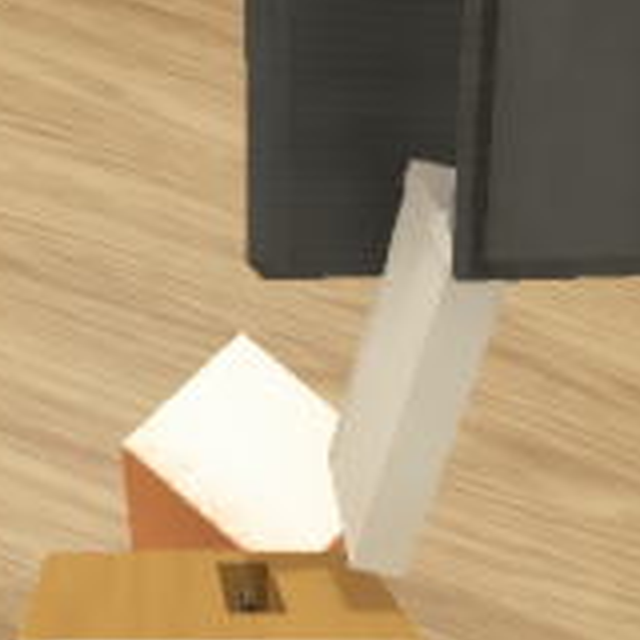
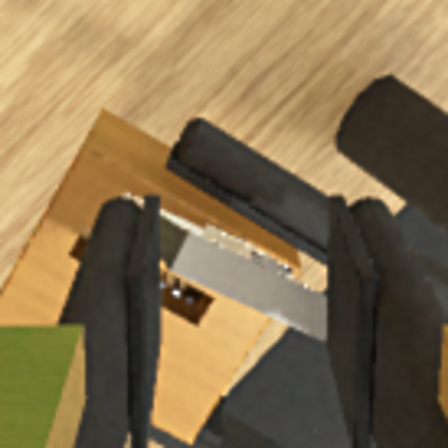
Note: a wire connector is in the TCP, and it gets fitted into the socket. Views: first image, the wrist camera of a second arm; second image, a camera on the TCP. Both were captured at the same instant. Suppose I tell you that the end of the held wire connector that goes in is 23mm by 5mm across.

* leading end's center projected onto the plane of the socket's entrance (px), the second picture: [182, 225]
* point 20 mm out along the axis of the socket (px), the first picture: [253, 375]
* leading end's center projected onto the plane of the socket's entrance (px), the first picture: [358, 588]
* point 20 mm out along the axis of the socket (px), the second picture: [134, 319]
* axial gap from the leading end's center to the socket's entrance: 7 mm
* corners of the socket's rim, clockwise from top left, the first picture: [215, 561], [268, 561], [289, 614], [227, 614]

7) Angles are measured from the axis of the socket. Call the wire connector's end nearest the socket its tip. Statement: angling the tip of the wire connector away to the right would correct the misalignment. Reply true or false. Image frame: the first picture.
true

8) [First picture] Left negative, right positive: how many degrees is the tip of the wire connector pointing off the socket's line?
-14°
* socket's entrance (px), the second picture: [141, 276]

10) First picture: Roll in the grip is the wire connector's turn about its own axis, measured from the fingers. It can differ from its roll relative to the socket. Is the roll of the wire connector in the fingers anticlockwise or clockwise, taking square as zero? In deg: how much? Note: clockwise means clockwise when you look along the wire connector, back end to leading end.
29° clockwise

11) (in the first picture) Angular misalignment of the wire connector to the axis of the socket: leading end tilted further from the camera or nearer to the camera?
further

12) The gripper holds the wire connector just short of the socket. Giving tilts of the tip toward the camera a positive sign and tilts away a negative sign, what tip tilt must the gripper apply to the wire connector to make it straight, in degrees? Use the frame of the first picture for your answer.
+16°

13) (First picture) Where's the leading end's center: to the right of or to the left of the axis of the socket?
right
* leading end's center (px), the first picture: [361, 515]
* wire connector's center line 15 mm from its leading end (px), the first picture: [410, 367]
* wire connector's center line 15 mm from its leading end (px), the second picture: [218, 261]
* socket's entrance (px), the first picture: [249, 586]
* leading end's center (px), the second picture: [181, 237]

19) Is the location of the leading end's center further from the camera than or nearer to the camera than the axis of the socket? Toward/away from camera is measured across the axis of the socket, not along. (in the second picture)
nearer

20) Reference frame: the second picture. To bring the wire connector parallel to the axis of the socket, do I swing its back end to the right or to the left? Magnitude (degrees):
20° left

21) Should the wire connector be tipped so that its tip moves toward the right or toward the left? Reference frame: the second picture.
Its tip should move toward the right.
